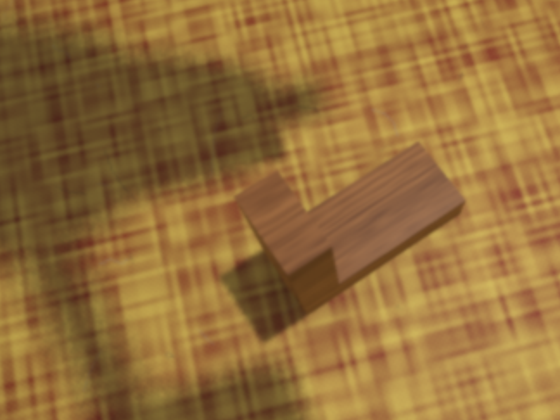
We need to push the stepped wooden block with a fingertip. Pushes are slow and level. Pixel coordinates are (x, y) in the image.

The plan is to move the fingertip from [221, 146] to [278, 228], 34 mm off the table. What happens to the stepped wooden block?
It slides, and turns counterclockwise by about 15° (seen from above).
